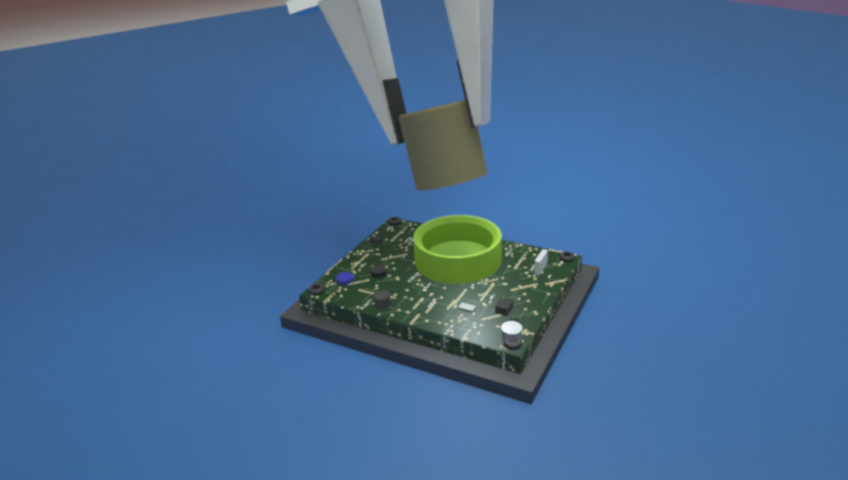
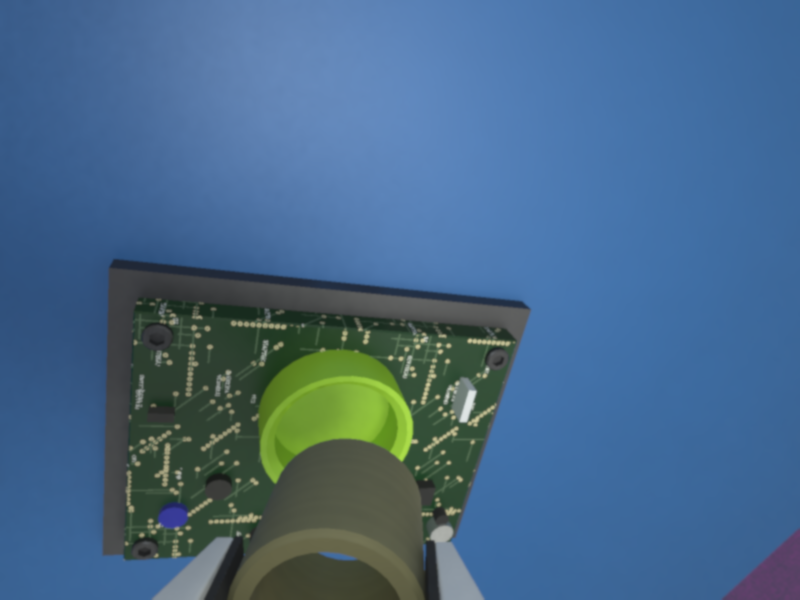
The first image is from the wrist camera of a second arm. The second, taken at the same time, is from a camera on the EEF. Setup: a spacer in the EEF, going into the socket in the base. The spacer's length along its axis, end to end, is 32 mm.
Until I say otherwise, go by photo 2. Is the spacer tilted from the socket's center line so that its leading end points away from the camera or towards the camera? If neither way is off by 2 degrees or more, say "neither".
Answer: Away

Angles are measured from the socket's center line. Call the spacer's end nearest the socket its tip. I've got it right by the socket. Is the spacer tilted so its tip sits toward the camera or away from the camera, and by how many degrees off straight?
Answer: Tip away from the camera, 16.5°

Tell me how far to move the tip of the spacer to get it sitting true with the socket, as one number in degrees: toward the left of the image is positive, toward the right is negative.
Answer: 12.8°

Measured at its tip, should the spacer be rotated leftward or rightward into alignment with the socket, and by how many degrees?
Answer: Leftward, 12.8°

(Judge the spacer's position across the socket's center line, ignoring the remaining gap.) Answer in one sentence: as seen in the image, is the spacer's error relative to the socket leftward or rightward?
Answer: Its error is leftward.

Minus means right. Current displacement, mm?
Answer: 1.9 mm

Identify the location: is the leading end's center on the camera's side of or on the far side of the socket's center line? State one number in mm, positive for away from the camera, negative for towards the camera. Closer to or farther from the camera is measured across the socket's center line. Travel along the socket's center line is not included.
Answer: -3.1
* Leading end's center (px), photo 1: [451, 181]
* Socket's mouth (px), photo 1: [457, 235]
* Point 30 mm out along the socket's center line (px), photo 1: [455, 172]
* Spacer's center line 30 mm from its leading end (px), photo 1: [435, 111]
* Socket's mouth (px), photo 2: [339, 441]
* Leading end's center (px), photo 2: [346, 507]
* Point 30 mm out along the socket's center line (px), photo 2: [362, 534]
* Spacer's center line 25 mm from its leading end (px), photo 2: [331, 592]
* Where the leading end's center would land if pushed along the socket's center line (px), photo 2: [329, 434]
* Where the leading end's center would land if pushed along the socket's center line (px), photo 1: [453, 231]
